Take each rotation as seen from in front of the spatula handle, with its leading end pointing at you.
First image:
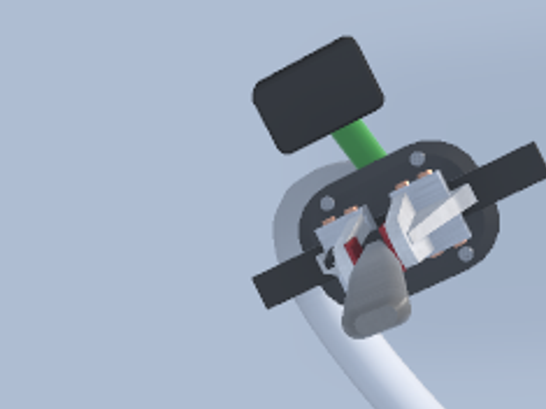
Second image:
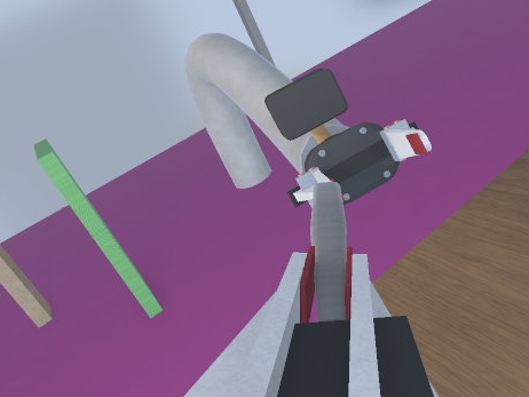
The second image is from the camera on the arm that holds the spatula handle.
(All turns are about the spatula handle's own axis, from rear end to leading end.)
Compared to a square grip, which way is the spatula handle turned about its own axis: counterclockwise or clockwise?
Clockwise
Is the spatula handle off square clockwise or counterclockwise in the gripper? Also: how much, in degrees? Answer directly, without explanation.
Clockwise, 4.1 degrees
